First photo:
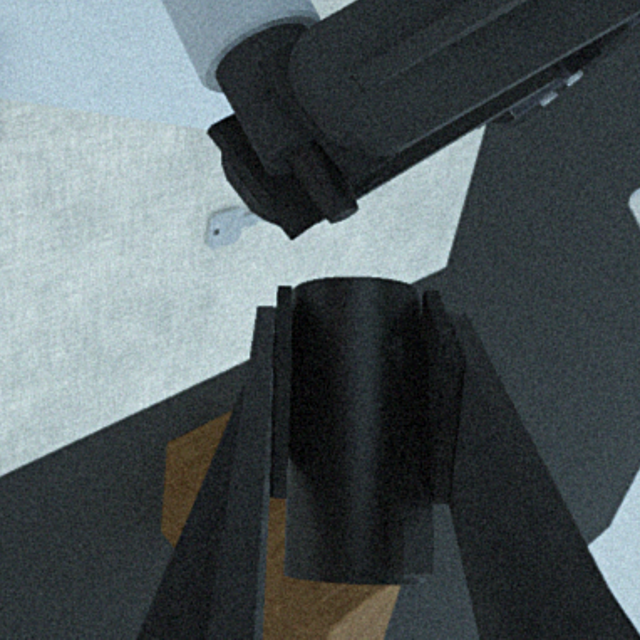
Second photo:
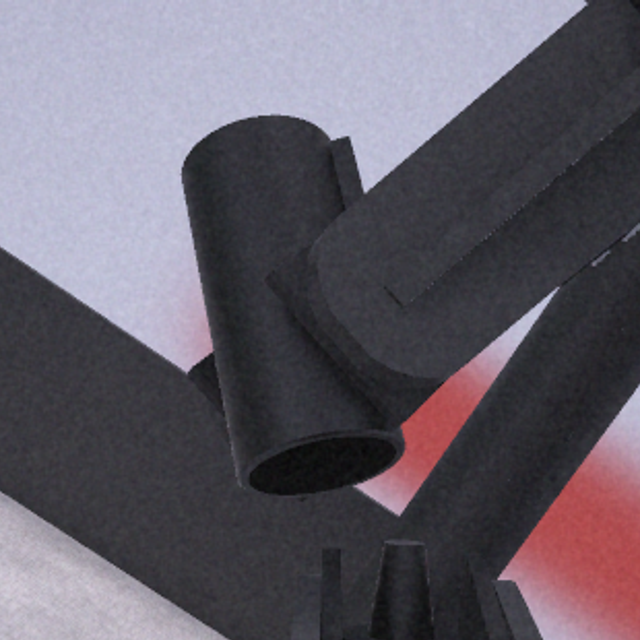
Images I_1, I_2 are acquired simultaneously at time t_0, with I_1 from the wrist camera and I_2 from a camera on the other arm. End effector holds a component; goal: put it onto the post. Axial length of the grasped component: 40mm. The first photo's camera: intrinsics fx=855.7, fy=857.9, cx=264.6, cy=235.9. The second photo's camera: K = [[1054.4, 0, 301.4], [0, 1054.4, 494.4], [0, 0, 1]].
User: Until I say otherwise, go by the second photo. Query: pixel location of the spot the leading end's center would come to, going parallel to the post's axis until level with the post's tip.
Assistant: (320, 544)

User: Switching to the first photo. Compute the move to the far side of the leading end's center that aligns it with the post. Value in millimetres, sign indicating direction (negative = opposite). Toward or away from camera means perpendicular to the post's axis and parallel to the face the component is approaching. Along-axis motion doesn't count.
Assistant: -10

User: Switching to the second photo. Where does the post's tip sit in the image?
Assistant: (404, 542)

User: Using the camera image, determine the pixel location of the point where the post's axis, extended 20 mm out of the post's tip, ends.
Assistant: (411, 368)

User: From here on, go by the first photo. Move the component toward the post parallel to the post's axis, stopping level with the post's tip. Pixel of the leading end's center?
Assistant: (330, 240)

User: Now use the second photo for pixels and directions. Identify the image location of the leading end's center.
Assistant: (322, 467)

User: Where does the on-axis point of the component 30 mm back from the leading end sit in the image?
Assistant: (272, 236)

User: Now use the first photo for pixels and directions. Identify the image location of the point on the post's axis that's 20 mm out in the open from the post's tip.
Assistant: (409, 345)

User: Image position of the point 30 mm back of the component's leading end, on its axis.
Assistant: (354, 500)

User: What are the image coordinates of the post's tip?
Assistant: (344, 215)

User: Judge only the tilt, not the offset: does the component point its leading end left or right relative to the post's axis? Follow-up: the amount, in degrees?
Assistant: right, 26°

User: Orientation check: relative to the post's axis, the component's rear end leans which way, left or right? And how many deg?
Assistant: left, 26°

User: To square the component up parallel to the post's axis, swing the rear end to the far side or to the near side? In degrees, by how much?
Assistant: far side, 6°

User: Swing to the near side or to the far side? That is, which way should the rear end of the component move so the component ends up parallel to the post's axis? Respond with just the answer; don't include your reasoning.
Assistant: far side

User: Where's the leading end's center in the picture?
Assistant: (355, 290)

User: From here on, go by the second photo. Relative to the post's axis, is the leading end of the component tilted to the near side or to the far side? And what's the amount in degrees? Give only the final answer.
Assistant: near side, 23°

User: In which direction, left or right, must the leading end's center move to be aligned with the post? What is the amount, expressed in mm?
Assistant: right, 10 mm

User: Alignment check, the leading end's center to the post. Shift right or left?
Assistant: right

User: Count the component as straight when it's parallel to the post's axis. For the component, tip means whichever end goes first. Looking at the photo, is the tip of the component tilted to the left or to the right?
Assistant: To the right.
